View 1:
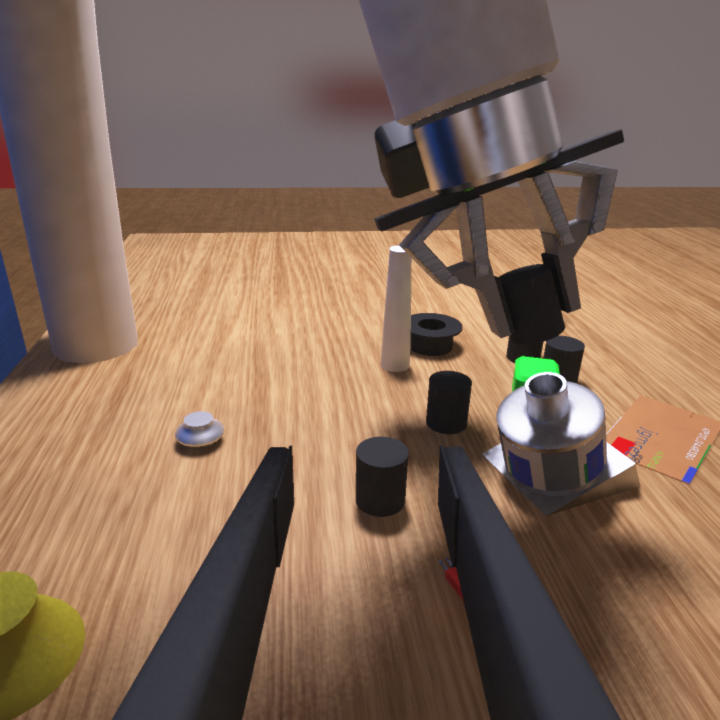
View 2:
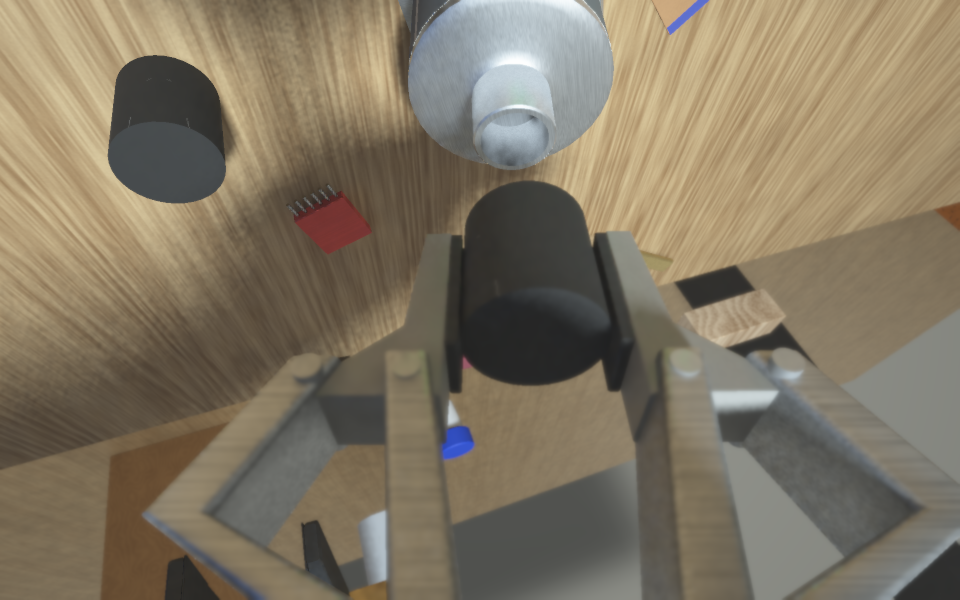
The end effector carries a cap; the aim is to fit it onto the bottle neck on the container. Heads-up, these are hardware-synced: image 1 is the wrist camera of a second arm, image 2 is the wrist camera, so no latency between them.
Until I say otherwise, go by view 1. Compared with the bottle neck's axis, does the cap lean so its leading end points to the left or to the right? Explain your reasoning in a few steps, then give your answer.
Leading end at (537, 333)
30 mm back along its center line: (522, 277)
If it were straight, that would be at (531, 281)
The difference has a component of 7.9 px to the left
At about 2.18 px/mm, that's 7.9 / 2.18 = 3.6 mm
Its back end leans asin(3.6 / 30) = 7° that way, so its leading end points to the right
Answer: Right
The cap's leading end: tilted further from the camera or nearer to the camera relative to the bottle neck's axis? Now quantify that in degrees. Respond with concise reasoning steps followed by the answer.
If it were straight, the cap would be seen about 56° from end-on
It's seen about 70° from end-on
Its back end leans 70 - 56 = 14° further from the camera, so its leading end points nearer to the camera
Answer: 14 degrees nearer
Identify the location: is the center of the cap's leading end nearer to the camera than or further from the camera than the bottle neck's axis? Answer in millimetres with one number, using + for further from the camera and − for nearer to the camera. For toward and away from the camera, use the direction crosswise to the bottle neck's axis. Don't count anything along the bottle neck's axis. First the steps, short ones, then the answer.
View 1: leading end at (537, 333), bottle neck at (545, 384)
View 2: leading end at (524, 232), bottle neck at (514, 141)
Let g be the gap along the axis, d the offset away from view 1's camera, and s the offset to the right in view 1
s ≈ -0.7 mm
In view 1 it looks 25.6 mm out along the axis: 0.78 g + 0.62 d = 25.6
In view 2 it looks 19.6 mm out along the axis: 0.68 g - 0.65 d + 0.35 s = 19.6
Solving: g = 31.2 mm, d = 2.1 mm
Answer: 2.1
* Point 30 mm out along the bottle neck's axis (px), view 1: (539, 337)
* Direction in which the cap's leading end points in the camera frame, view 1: [0.33, 0.90, 0.30]
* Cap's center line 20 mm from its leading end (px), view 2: (530, 295)
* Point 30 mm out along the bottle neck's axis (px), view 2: (523, 234)
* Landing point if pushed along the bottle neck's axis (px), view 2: (515, 134)
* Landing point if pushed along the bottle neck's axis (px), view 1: (543, 382)
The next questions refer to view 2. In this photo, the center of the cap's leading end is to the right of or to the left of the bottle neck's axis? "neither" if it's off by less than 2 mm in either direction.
neither
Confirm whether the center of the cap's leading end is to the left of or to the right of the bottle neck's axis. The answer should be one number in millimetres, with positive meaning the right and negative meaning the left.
0.4
